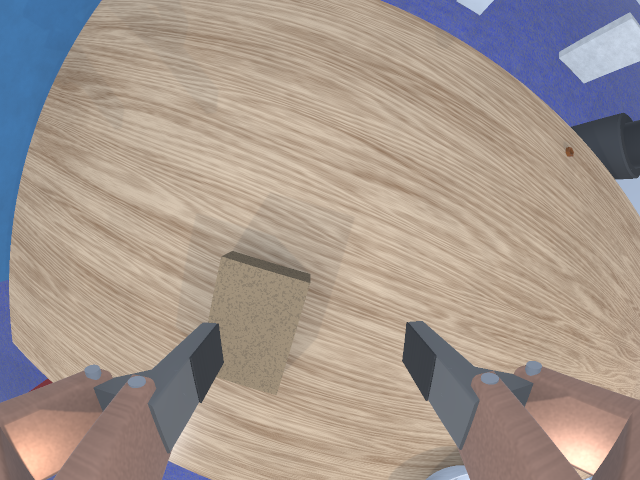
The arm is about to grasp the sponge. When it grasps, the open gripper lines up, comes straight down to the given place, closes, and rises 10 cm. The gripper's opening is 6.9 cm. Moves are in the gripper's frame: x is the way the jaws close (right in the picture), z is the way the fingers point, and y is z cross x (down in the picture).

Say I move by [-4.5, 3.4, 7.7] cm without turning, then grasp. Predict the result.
The fingers miss it, and close on air.

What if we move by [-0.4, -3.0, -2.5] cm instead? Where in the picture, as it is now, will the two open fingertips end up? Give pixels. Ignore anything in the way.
[171, 282] and [427, 282]

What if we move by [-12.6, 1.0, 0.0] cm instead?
[34, 327] and [112, 349]
